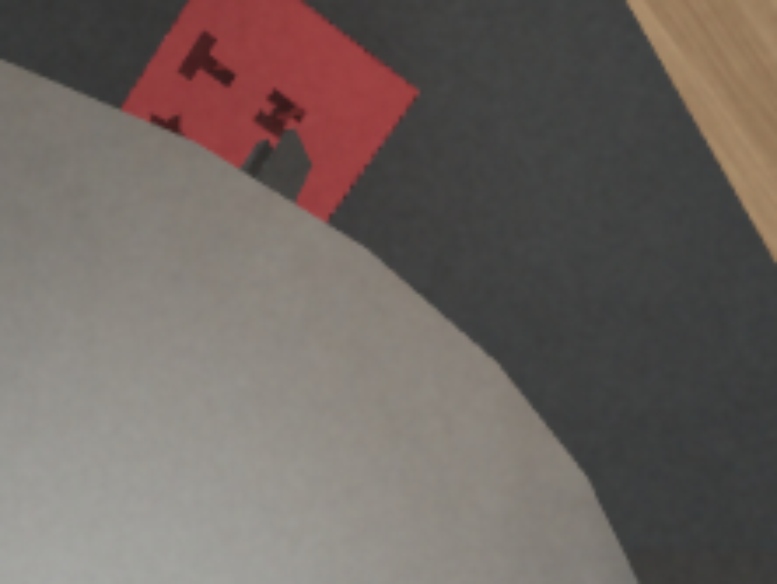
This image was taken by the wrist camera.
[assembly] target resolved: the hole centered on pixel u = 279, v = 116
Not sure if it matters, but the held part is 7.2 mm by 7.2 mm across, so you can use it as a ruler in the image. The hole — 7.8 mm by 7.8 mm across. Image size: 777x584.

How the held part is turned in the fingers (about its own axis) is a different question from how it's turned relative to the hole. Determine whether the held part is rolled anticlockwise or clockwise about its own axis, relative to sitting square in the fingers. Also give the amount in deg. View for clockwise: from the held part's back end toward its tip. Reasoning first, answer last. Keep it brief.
Across its tip, its midline runs from (276, 134) to (294, 171)
Square in the fingers, that would run from (283, 133) to (287, 172)
So it's rolled about 21° anticlockwise
Answer: 21 degrees anticlockwise

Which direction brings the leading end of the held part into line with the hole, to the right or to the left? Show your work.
Tip at (285, 153), hole at (279, 116)
Gap along the axis ≈ 24.7 mm
Pushed straight in, it lands at (306, 144)
Its miss has a component of 25.8 px to the right
Scale that way ≈ 4.88 px/mm
Offset = 25.8 / 4.88 = 5.3 mm
Answer: left

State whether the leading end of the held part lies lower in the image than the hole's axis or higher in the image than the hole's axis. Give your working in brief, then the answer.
Tip at (285, 153), hole at (279, 116)
Gap along the axis ≈ 24.7 mm
Pushed straight in, it lands at (306, 144)
Its miss has a component of 27.7 px toward the bottom of the picture
Scale that way ≈ 4.98 px/mm
Offset = 27.7 / 4.98 = 5.6 mm
Answer: lower

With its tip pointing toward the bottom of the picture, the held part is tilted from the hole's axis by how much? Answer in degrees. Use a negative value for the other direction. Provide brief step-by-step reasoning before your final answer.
Tip at (285, 153)
10 mm back along its center line: (275, 171)
If it were straight, that would be at (274, 157)
The difference has a component of 13.9 px toward the bottom of the picture
At about 6.12 px/mm, that's 13.9 / 6.12 = 2.3 mm
Its back end leans asin(2.3 / 10) = 13° that way, so its tip points toward the top of the picture
Answer: -13

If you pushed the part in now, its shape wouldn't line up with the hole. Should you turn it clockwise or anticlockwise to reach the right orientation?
Turn it anticlockwise.
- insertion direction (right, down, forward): [-0.01, -0.26, 0.97]
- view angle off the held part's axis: 20 degrees
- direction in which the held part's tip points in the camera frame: [0.00, -0.47, 0.88]
